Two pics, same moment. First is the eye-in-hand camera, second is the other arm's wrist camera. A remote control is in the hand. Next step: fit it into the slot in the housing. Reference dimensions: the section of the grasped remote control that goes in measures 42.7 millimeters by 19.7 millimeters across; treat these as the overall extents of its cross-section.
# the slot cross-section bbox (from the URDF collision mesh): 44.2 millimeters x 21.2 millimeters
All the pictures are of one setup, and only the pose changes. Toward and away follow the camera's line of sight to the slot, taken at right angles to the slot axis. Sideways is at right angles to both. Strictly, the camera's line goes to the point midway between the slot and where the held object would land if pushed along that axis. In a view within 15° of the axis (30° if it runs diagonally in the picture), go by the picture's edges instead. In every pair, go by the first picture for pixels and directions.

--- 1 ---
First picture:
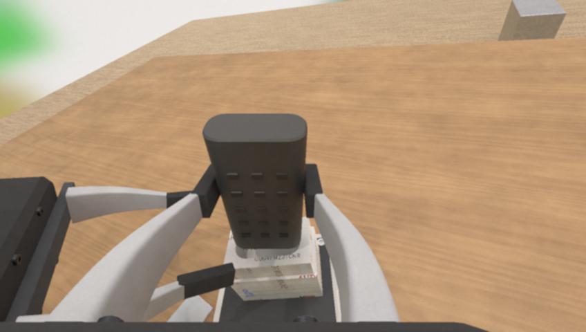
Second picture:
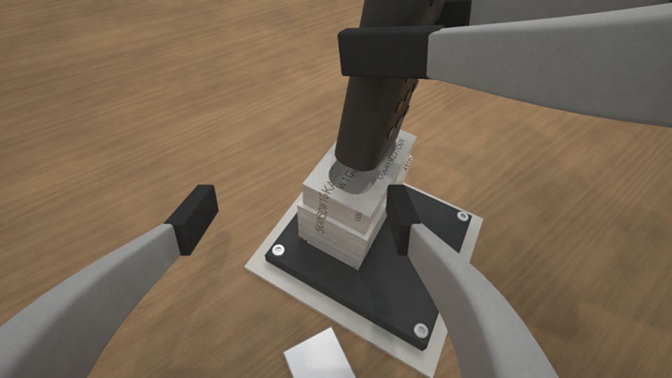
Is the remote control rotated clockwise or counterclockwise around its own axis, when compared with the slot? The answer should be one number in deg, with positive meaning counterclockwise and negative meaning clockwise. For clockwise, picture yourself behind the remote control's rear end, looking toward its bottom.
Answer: 1

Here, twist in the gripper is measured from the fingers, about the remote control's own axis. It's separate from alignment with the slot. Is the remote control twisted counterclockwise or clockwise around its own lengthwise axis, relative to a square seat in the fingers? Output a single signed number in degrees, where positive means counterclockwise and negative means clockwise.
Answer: 0

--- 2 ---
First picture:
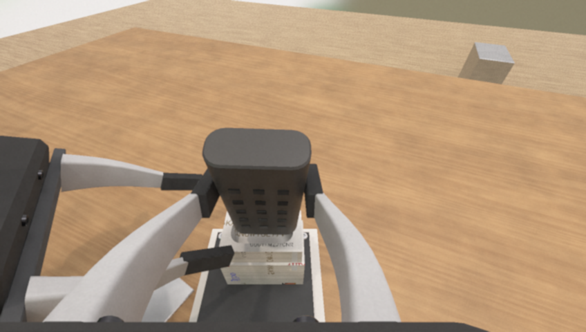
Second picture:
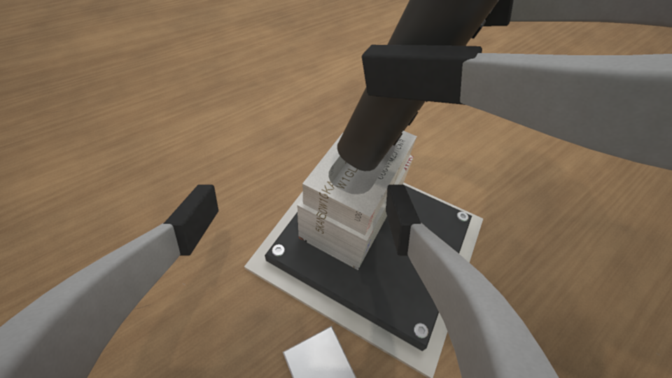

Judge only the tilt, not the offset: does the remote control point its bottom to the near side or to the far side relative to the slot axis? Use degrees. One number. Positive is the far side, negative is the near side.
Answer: 14

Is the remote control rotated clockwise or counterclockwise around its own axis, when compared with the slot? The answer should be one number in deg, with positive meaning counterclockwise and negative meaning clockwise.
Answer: 0

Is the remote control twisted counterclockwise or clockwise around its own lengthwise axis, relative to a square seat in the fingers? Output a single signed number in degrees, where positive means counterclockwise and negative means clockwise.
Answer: 0

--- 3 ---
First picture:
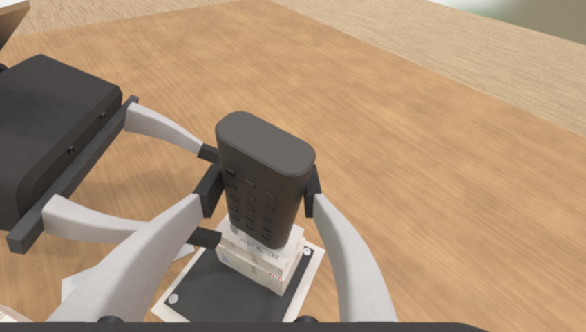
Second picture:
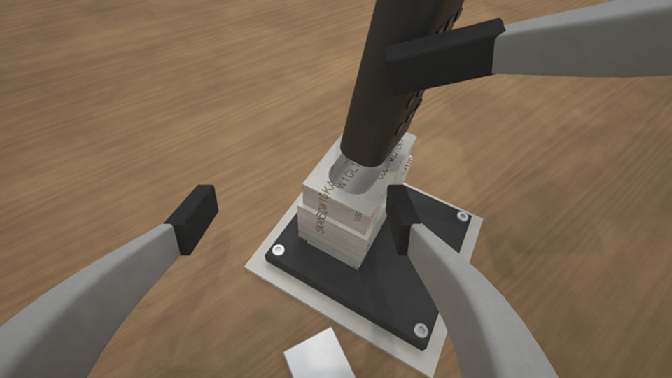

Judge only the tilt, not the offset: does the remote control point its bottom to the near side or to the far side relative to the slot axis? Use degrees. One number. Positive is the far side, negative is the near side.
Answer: 7

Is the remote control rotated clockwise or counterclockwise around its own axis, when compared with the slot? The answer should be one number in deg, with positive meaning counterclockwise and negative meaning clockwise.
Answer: -3

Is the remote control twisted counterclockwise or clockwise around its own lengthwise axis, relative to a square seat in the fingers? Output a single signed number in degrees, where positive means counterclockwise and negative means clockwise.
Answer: -30
